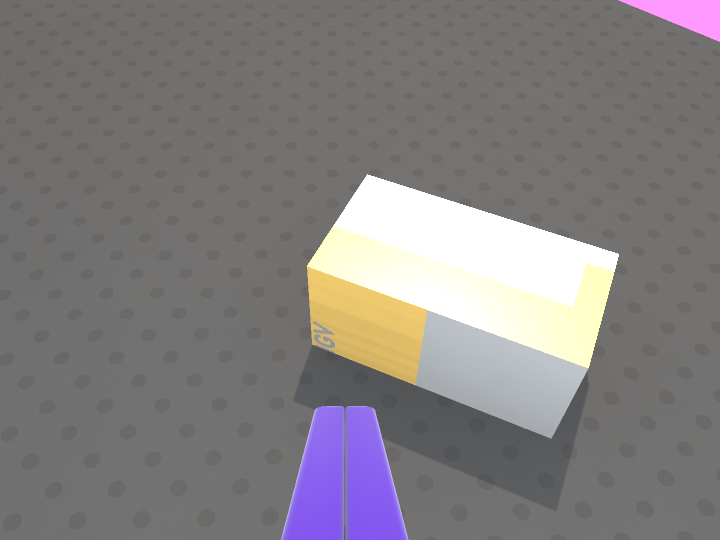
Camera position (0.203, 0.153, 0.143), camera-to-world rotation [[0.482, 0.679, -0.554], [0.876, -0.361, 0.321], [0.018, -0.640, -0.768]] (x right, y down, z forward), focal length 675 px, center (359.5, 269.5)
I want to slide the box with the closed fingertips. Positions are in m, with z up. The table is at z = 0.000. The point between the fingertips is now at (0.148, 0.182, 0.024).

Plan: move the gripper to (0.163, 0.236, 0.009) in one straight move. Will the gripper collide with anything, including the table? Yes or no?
Yes
